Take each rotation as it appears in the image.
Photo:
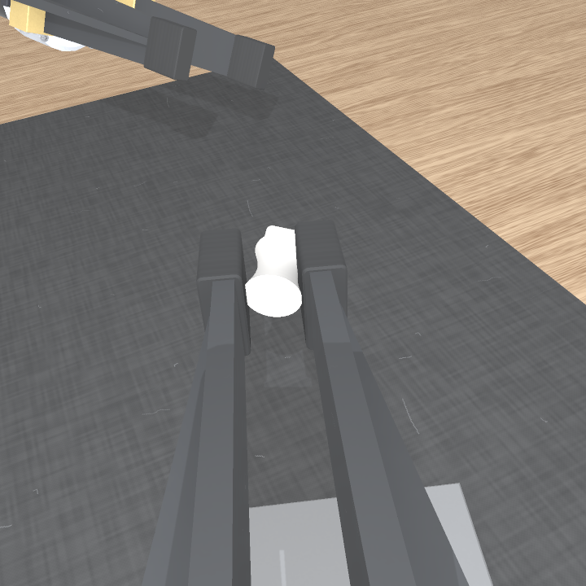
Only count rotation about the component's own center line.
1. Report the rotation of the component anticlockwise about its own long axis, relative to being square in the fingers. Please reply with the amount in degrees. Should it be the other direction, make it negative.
-14

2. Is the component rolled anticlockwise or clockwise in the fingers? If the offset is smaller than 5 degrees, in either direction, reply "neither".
clockwise
